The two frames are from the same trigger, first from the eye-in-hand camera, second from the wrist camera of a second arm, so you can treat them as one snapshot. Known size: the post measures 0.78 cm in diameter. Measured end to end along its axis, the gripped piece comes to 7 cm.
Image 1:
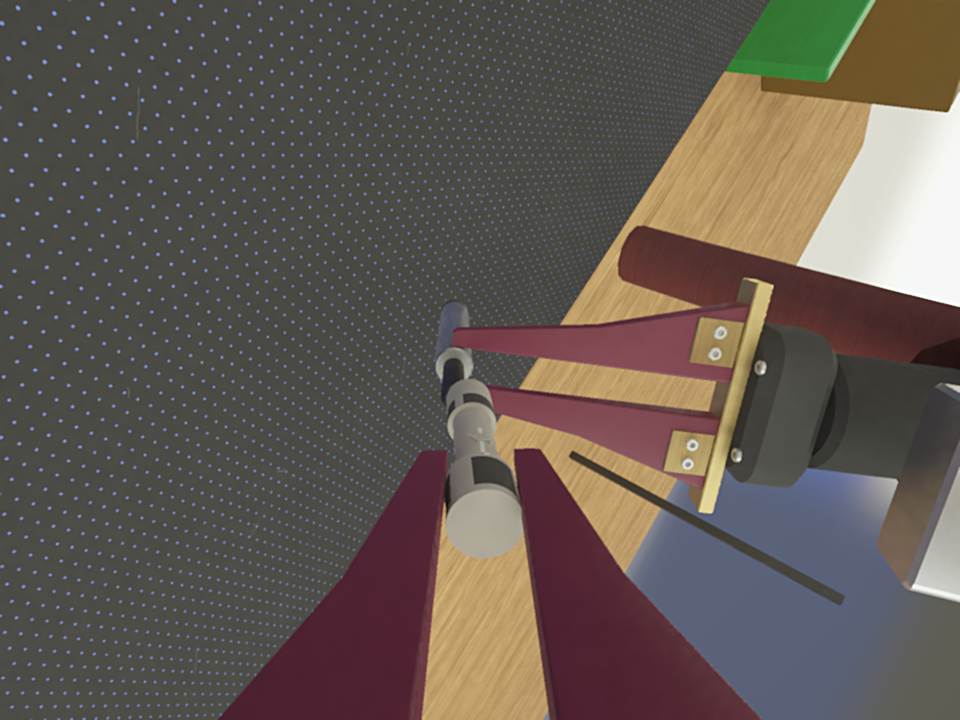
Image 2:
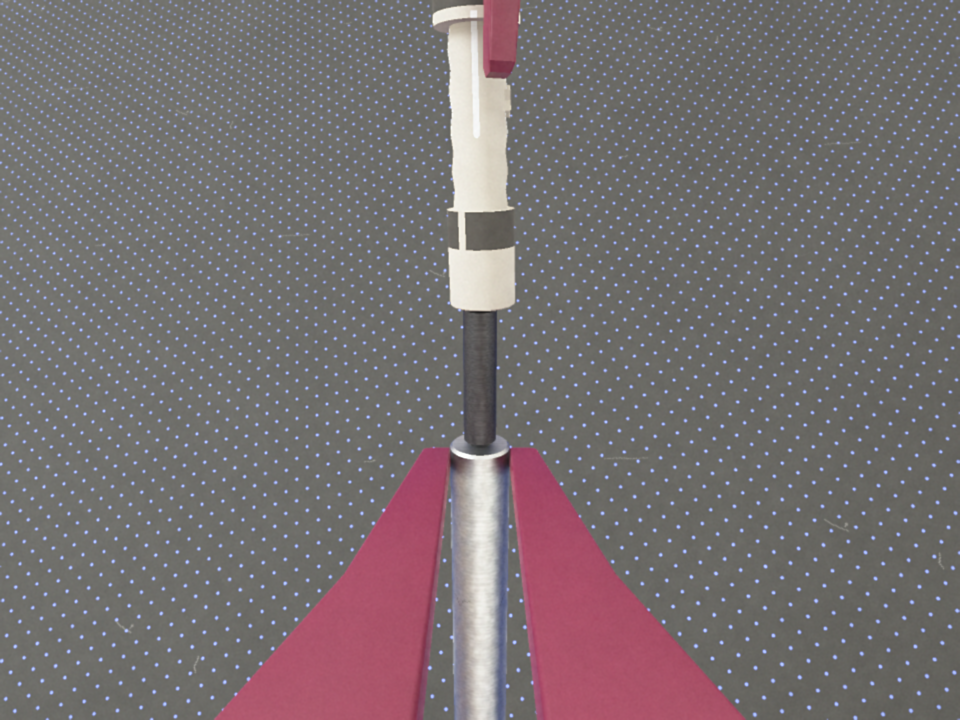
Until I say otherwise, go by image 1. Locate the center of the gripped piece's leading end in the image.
x=468, y=399
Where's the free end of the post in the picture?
x=452, y=398
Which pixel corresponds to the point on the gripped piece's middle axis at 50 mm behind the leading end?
x=479, y=477
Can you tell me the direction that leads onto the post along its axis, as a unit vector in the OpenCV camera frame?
[-0.04, -0.28, 0.96]
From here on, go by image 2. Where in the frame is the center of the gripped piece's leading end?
x=482, y=303
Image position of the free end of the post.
x=479, y=303
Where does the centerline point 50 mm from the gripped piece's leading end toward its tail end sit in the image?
x=477, y=45
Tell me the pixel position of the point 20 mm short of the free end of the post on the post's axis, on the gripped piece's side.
x=479, y=211
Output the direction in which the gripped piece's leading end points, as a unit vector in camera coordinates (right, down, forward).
[0.02, 0.95, 0.33]
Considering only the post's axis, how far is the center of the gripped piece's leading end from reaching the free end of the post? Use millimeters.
1 mm
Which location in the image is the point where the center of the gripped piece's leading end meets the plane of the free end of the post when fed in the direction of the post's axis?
x=482, y=307
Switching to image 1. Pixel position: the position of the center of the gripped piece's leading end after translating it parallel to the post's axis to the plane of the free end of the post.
x=468, y=398
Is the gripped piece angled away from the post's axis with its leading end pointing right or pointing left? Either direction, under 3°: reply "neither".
neither
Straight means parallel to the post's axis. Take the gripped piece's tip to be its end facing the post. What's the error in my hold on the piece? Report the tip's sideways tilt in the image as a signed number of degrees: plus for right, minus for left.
-1.8°
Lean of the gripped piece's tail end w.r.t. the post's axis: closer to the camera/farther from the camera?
farther
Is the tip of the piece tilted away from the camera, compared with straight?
No
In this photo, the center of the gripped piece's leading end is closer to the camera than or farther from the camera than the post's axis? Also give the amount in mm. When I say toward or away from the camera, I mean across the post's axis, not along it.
0 mm
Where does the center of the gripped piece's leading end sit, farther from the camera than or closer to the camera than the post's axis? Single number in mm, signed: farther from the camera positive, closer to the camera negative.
0
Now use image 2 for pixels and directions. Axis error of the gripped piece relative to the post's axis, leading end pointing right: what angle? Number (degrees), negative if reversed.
1.3
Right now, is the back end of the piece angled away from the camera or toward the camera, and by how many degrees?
Toward the camera, 2.0 degrees
